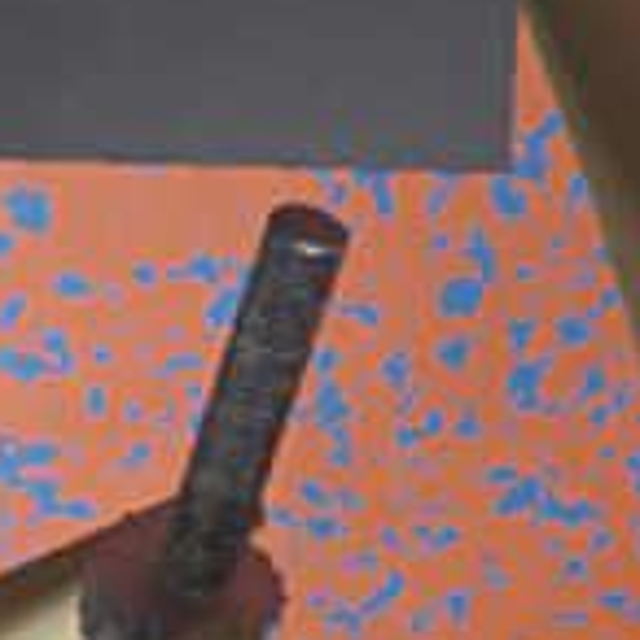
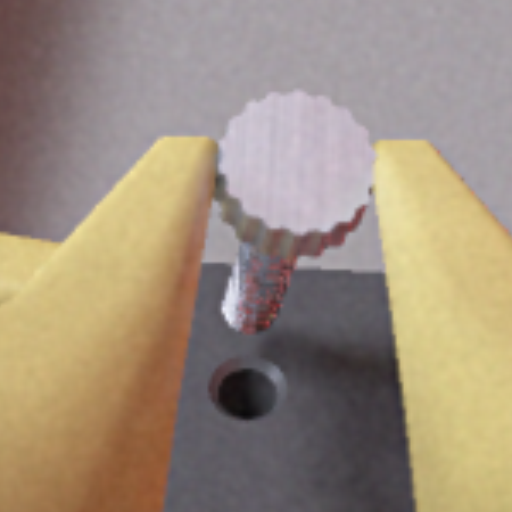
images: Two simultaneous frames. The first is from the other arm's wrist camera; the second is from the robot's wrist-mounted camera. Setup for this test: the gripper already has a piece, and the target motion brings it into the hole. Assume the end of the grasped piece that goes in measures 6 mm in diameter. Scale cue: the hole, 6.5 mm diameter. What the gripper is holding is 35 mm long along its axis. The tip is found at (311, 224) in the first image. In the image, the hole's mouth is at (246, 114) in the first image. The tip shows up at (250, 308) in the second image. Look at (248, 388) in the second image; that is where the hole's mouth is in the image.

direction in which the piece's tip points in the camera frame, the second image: [-0.13, 0.53, 0.84]
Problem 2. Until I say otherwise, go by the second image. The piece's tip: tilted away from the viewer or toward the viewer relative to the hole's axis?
away
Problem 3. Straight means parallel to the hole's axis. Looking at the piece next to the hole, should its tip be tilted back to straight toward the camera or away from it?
Its tip should be tilted back toward the camera.
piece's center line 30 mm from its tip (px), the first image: (190, 580)
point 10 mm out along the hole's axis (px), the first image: (242, 250)
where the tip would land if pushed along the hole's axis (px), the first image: (314, 117)
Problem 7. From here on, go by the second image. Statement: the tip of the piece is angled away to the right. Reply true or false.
false
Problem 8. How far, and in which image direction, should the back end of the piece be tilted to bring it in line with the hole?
5° to the left
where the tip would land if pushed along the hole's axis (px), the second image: (247, 352)
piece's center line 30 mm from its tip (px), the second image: (290, 185)
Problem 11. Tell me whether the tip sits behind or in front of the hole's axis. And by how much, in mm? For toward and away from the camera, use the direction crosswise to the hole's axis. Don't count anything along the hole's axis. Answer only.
behind, 4.6 mm
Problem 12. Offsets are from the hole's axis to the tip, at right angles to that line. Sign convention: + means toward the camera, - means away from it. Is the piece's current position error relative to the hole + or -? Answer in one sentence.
The error is -.
